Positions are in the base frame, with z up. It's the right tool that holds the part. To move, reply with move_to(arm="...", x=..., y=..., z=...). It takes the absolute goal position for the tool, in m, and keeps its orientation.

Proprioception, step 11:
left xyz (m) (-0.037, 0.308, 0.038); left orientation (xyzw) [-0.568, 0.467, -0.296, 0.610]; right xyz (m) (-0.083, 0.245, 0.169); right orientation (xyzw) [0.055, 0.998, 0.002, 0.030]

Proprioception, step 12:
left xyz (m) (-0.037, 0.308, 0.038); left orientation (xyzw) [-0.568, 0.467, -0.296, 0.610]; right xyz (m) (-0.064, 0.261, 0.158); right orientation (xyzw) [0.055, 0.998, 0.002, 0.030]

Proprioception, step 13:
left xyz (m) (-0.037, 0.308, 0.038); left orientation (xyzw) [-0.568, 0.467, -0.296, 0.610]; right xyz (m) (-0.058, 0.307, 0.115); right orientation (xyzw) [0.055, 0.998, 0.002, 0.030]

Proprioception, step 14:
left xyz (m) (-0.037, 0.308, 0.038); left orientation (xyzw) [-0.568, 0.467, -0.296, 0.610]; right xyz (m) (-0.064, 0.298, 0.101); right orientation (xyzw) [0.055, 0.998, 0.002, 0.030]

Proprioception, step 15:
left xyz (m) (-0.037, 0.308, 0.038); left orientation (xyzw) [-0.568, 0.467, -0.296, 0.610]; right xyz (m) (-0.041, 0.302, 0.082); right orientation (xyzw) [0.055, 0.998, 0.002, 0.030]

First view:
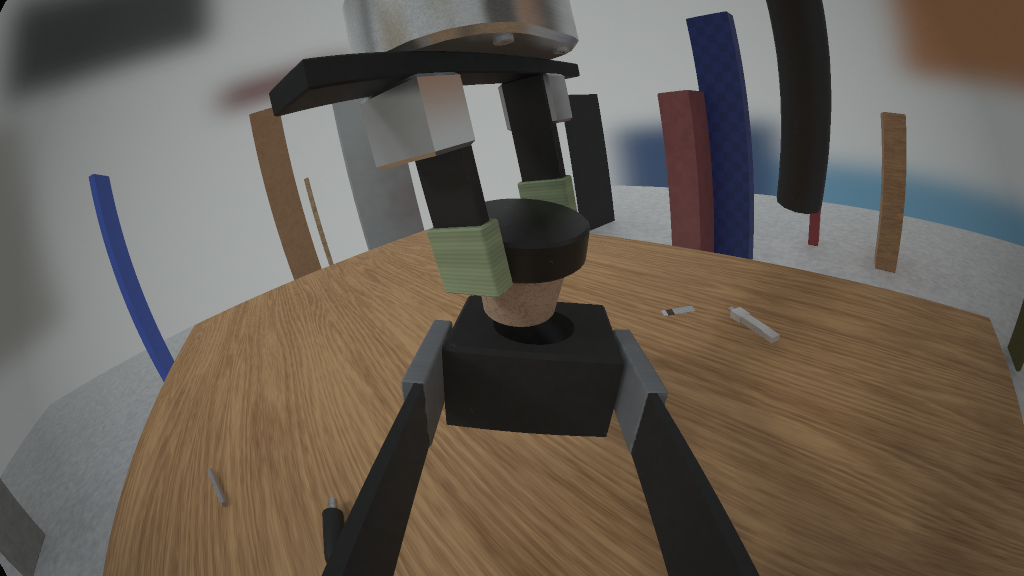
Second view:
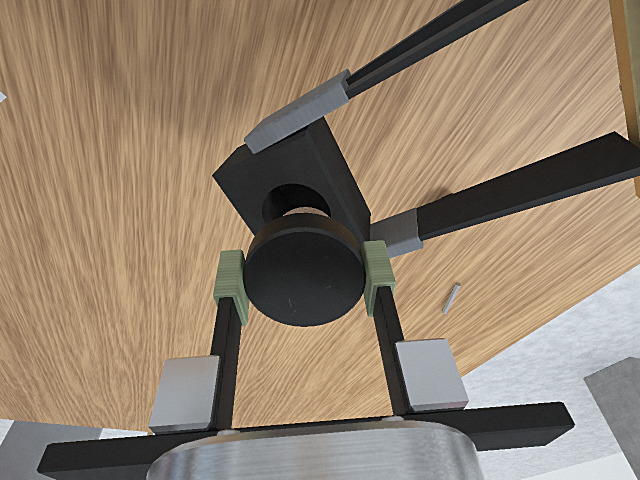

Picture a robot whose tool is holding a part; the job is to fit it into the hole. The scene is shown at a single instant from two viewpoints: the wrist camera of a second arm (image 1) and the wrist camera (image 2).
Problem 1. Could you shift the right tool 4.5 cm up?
move_to(arm="right", x=-0.041, y=0.302, z=0.127)
